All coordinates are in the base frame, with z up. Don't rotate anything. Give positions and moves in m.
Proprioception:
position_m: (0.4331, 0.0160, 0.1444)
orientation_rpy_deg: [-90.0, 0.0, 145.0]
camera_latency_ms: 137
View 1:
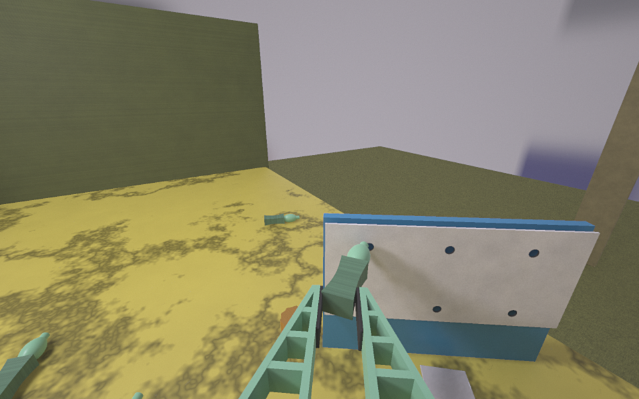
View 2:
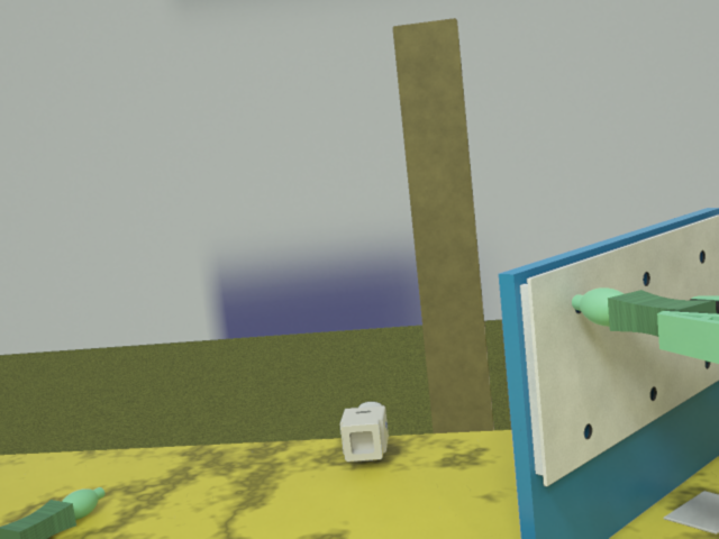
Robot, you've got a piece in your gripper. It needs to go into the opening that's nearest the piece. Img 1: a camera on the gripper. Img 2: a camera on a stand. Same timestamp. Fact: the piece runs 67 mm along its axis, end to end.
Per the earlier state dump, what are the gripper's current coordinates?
(0.4331, 0.0160, 0.1444)
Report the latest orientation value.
[-90.0, 0.0, 145.0]
